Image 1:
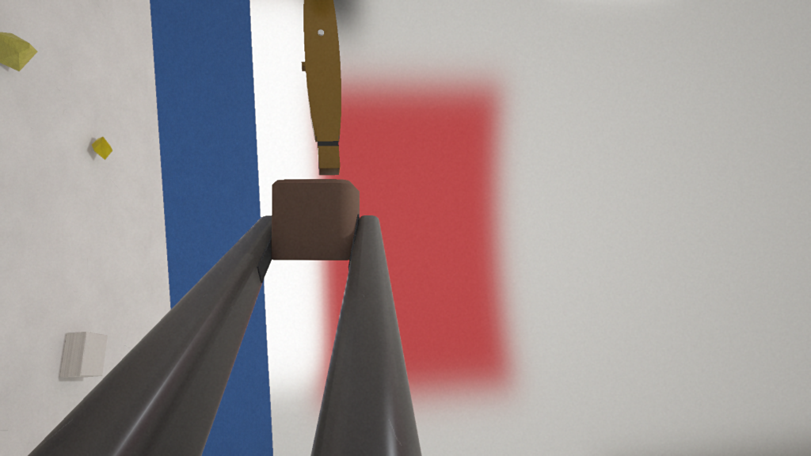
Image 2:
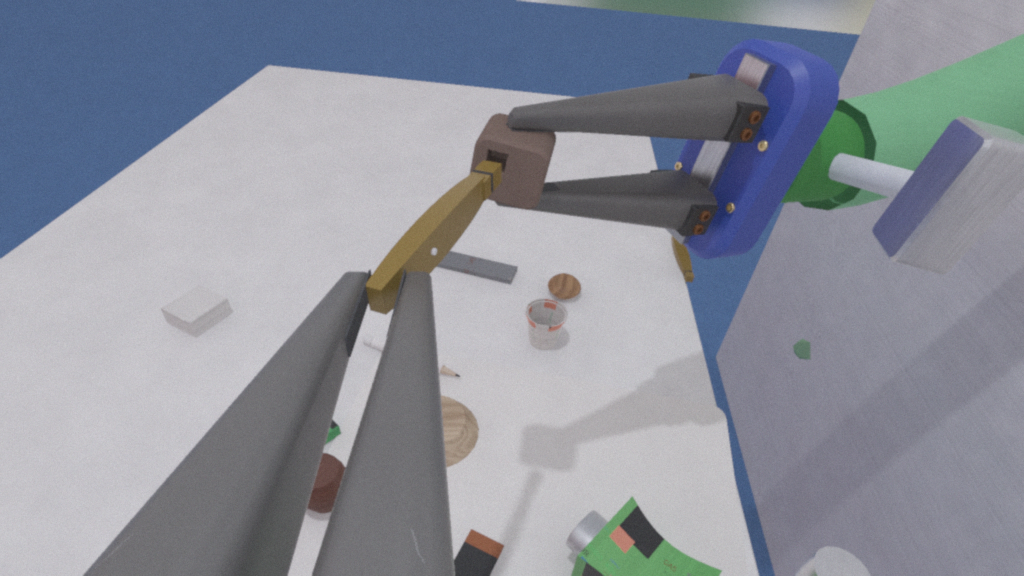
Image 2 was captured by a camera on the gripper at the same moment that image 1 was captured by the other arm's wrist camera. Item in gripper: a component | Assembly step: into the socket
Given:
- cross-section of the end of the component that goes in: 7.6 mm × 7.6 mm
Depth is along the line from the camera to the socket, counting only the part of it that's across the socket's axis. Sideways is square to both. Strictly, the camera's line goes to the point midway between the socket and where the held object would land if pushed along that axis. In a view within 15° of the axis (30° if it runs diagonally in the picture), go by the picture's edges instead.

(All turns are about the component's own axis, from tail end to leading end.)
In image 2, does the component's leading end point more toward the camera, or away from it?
Away
